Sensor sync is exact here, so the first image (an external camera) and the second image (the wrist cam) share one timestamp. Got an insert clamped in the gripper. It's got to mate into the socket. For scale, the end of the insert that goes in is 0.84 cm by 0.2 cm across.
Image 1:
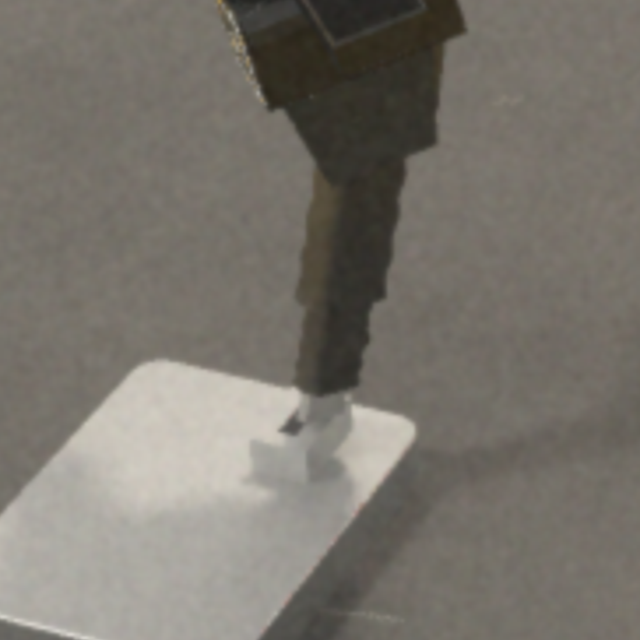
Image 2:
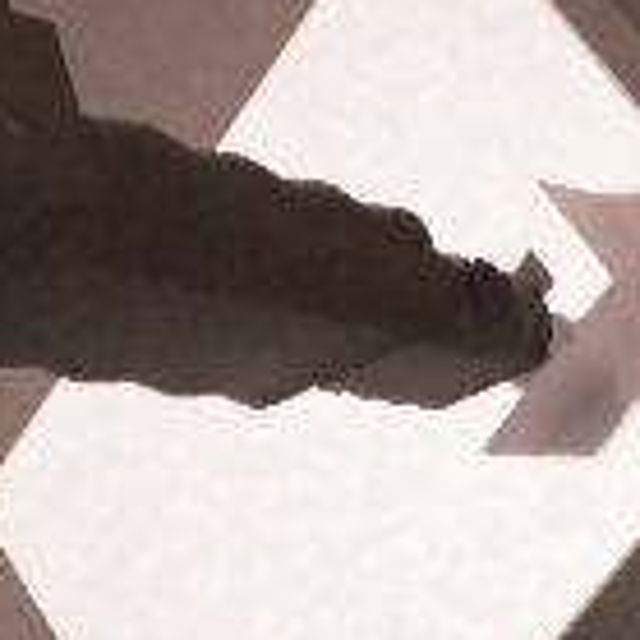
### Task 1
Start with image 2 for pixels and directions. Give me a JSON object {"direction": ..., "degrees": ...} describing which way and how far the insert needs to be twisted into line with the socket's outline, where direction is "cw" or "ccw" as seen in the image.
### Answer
{"direction": "ccw", "degrees": 23}
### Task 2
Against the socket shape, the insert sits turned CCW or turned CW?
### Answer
CW
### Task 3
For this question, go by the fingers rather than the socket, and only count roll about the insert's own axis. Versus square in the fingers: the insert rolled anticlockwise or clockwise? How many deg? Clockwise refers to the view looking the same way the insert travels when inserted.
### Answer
23 deg anticlockwise
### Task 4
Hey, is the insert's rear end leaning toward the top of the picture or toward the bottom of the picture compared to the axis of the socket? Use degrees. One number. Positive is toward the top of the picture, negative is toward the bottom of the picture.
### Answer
+3
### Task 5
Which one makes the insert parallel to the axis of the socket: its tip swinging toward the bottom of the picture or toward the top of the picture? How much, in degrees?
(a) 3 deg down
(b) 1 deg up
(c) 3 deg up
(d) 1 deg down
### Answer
c
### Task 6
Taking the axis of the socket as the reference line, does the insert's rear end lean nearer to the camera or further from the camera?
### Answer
Nearer
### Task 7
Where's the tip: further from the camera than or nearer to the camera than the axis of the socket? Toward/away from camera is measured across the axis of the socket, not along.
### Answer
Nearer
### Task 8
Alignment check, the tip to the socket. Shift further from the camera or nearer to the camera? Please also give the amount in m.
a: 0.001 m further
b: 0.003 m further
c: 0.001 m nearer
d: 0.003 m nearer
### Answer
b
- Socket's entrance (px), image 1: x=300, y=417
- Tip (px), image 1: x=320, y=416
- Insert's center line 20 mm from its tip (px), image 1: x=337, y=310
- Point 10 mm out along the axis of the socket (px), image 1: x=295, y=367
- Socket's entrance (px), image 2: x=503, y=316
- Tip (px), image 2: x=521, y=352
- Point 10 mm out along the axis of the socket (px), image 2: x=395, y=302
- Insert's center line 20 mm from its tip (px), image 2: x=350, y=313
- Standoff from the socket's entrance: 0.001 m
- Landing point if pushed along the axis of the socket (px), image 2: x=532, y=354
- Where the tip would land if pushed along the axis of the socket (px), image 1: x=321, y=422
